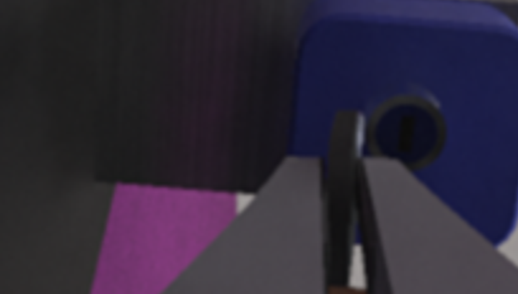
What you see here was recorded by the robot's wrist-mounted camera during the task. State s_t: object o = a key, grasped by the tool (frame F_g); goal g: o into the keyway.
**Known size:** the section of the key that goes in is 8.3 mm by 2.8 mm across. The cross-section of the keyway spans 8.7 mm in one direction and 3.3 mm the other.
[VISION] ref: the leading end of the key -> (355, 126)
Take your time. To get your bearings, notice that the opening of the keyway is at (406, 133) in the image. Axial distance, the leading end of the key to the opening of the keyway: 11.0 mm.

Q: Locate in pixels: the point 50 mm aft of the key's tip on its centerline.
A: (340, 209)
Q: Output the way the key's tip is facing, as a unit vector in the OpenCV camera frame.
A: [0.12, -0.25, 0.96]
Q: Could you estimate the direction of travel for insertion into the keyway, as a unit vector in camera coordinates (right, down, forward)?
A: [0.03, -0.26, 0.97]
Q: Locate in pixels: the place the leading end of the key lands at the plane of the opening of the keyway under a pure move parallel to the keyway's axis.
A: (353, 113)
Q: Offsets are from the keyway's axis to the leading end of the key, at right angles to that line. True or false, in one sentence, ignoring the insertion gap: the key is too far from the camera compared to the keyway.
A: False, it is not too far from the camera.
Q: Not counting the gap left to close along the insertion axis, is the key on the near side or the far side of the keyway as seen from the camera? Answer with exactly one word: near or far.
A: near
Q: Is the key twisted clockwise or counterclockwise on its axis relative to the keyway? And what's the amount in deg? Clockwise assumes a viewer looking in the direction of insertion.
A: Counterclockwise, 4.2 degrees
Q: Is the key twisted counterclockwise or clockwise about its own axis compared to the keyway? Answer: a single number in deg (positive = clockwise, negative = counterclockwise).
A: -4.2
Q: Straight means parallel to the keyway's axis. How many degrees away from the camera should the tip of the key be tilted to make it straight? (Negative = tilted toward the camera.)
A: -1.6°
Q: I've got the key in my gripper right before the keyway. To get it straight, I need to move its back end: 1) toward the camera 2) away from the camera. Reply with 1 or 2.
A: 2
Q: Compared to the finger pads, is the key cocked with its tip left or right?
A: Right
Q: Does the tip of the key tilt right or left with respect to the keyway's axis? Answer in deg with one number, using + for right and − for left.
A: 5.0
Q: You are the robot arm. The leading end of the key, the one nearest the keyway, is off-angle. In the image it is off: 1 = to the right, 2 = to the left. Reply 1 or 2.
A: 1
